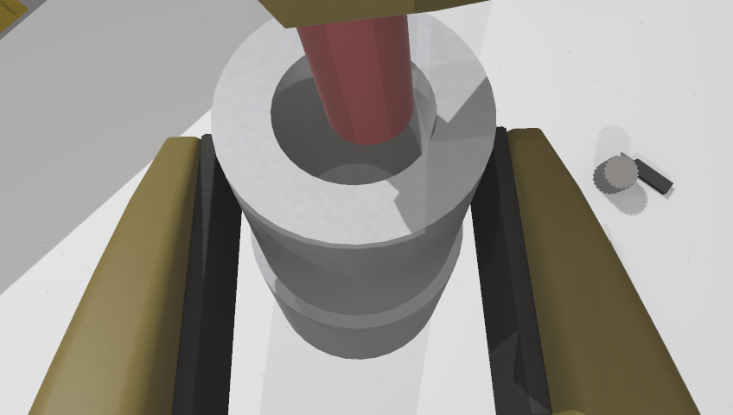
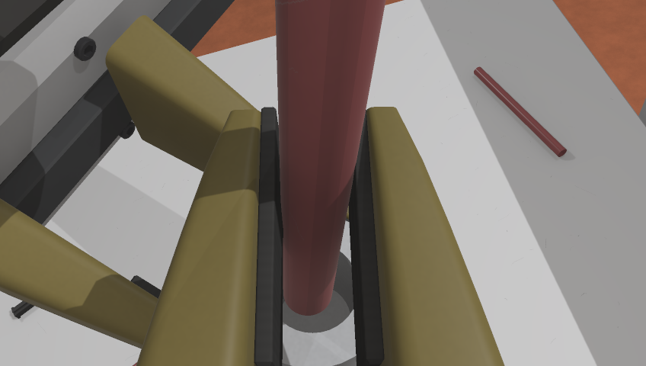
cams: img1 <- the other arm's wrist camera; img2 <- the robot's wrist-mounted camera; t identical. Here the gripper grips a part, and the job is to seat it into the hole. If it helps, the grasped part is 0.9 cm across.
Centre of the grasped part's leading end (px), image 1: [369, 105]
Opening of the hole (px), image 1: [353, 109]
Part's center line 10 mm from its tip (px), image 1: [357, 46]
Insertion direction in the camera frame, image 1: [0.00, 0.38, 0.93]
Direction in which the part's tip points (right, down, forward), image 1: [0.11, 0.36, 0.93]
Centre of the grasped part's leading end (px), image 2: [307, 291]
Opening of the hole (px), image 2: [312, 286]
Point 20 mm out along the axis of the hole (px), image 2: [311, 251]
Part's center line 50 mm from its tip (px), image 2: [320, 121]
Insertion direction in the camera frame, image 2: [0.00, 0.44, 0.90]
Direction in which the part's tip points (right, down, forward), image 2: [-0.05, 0.53, 0.84]
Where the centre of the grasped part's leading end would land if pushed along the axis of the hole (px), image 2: [307, 293]
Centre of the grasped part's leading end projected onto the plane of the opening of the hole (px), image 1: [369, 110]

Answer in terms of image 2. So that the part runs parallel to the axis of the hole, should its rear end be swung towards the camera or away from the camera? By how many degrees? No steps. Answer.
Towards, 5.9°

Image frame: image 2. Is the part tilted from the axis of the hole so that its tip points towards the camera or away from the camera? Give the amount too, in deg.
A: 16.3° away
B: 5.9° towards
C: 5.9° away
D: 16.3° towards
B

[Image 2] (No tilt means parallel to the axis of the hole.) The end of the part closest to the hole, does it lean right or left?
It leans left.

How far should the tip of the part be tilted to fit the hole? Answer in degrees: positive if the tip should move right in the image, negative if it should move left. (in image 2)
+3.3°

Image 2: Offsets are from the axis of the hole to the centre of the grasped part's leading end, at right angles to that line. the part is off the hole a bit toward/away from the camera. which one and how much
toward, 1 mm

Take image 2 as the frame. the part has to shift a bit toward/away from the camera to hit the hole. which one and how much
away, 1 mm

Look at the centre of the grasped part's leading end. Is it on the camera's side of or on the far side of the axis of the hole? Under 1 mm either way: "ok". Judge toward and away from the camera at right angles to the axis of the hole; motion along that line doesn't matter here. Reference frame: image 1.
ok
